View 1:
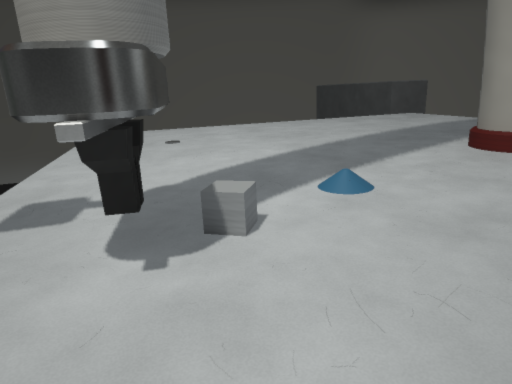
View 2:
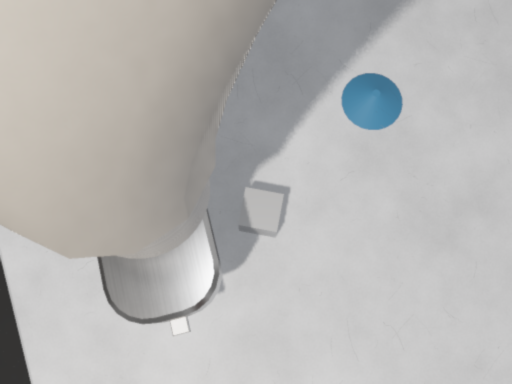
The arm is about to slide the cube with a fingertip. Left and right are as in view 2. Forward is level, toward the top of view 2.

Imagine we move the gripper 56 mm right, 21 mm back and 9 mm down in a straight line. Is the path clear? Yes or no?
No
